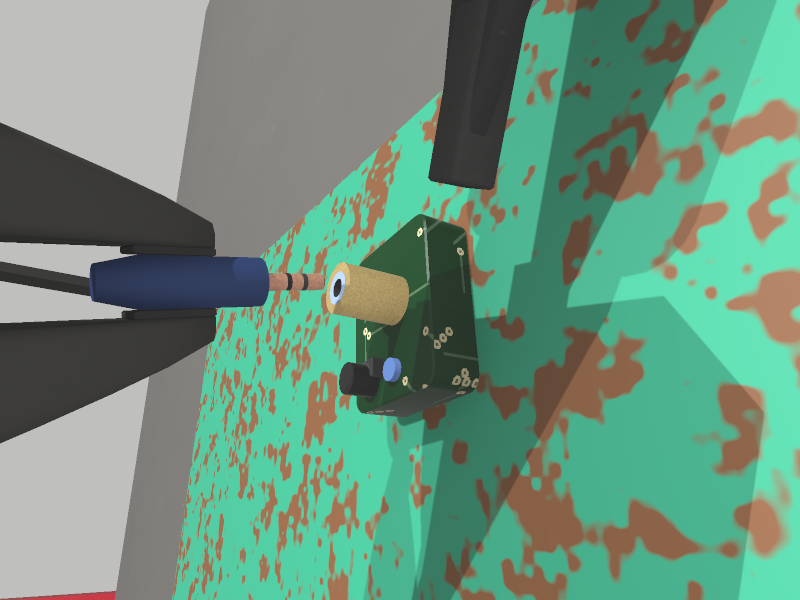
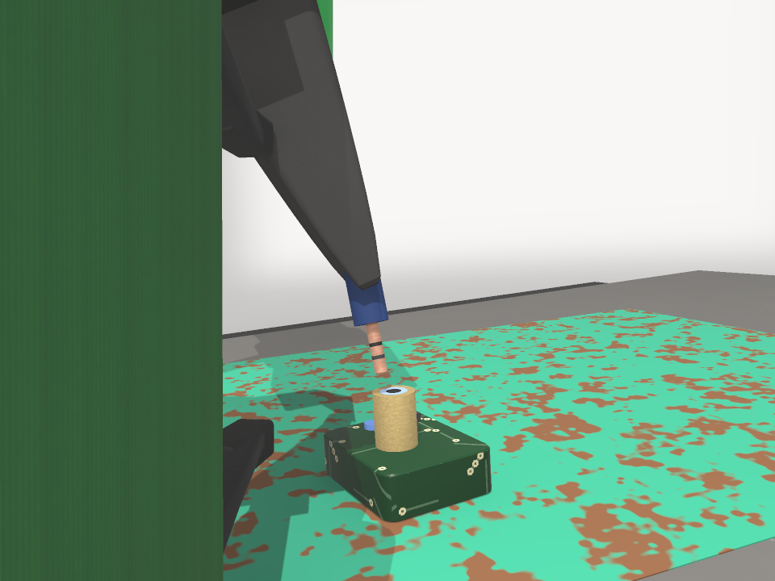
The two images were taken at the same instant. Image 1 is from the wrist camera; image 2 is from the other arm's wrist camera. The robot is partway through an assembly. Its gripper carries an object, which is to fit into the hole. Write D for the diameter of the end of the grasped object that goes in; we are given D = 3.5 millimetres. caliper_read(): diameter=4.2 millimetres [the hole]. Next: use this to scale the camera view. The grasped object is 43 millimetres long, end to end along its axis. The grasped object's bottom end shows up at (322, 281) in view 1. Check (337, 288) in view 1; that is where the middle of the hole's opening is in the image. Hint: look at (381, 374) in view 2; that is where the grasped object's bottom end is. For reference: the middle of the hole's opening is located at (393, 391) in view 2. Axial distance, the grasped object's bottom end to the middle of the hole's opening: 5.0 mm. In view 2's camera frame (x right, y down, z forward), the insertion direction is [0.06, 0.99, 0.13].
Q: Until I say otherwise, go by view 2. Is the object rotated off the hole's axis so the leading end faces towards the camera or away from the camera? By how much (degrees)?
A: Towards, 11°
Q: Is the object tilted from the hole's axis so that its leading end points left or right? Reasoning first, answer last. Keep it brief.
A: Leading end at (381, 374)
20 mm back along its center line: (367, 301)
If it were straight, that would be at (377, 300)
The difference has a component of 10.0 px left
At about 3.73 px/mm, that's 10.0 / 3.73 = 2.7 mm
Its tail end leans asin(2.7 / 20) = 8° that way, so its leading end points right
Final answer: Right
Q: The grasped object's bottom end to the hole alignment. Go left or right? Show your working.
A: Leading end at (381, 374), hole at (393, 391)
Gap along the axis ≈ 5.0 mm
Pushed straight in, it lands at (382, 392)
Its miss has a component of 11.0 px left
Scale that way ≈ 3.7 px/mm
Offset = 11.0 / 3.7 = 3.0 mm
Final answer: Right
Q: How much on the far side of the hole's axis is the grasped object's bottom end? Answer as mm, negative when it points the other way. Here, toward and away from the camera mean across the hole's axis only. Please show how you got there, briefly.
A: View 2: leading end at (381, 374), hole at (393, 391)
View 1: leading end at (322, 281), hole at (337, 288)
Let g be the gap along the axis, d the offset away from view 2's camera, and s the offset to the right in view 2
s ≈ -3.0 mm
In view 2 it looks 4.7 mm out along the axis: 0.96 g + 0.27 d = 4.7
In view 1 it looks -0.6 mm across the axis (down is positive): 1.0 d = -0.6
Solving: g = 5.1 mm, d = -0.6 mm
Final answer: -0.6
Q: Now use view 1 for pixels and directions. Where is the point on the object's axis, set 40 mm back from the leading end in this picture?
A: (111, 282)
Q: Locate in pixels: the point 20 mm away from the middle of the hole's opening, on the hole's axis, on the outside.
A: (248, 268)
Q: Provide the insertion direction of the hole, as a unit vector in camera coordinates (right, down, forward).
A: [0.84, 0.19, 0.50]
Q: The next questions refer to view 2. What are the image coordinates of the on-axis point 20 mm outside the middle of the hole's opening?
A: (389, 318)
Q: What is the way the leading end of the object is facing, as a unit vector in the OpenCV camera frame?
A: [0.20, 0.98, -0.07]
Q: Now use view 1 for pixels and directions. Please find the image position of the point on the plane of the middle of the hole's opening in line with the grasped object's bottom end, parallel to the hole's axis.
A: (343, 286)
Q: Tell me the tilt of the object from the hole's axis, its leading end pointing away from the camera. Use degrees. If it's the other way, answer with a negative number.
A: 8
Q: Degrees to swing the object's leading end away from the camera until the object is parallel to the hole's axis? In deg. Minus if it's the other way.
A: -8
